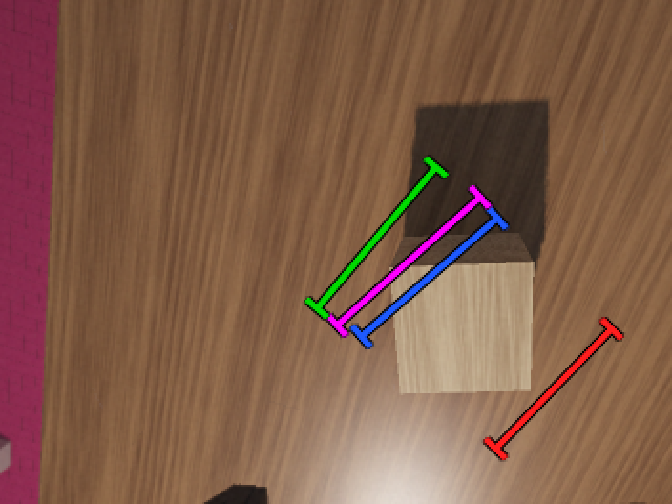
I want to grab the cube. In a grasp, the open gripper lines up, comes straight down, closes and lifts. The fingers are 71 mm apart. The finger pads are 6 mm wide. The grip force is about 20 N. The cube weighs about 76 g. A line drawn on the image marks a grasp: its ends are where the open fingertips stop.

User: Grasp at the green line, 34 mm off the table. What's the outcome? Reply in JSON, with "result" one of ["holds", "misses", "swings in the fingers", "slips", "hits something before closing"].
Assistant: {"result": "misses"}
